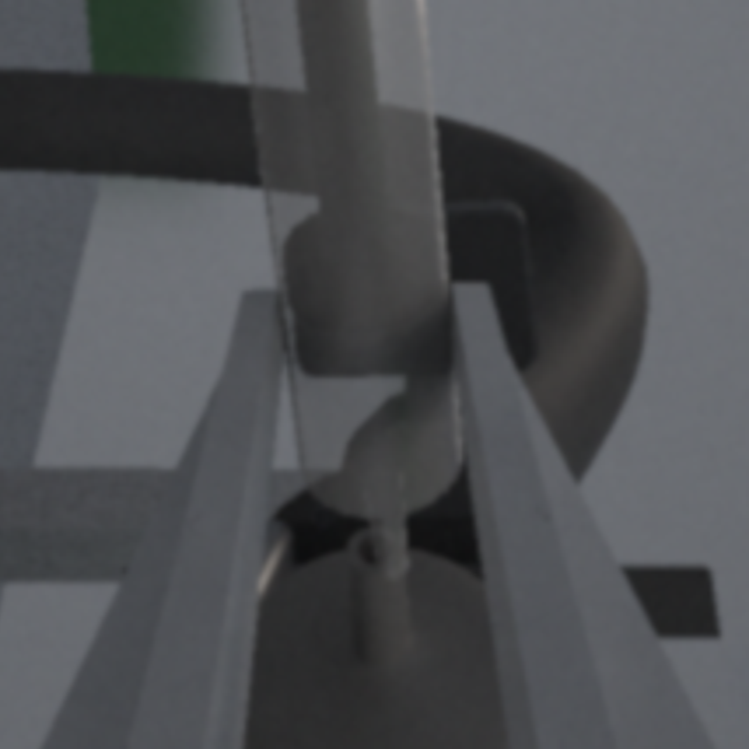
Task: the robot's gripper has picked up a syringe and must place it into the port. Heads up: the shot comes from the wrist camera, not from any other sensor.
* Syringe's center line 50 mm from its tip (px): x=356, y=234
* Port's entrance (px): x=376, y=549
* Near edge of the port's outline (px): x=376, y=564
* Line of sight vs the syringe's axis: 45.2 deg
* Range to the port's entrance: 16.8 cm
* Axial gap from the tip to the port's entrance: 4.1 mm
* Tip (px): x=392, y=566

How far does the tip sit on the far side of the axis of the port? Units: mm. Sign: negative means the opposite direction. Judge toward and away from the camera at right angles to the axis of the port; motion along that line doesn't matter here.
-7.4

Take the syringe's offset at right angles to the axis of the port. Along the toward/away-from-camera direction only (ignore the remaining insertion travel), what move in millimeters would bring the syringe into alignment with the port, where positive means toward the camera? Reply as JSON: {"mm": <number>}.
{"mm": -7.4}
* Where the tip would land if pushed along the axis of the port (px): x=393, y=592
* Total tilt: 3.6 deg
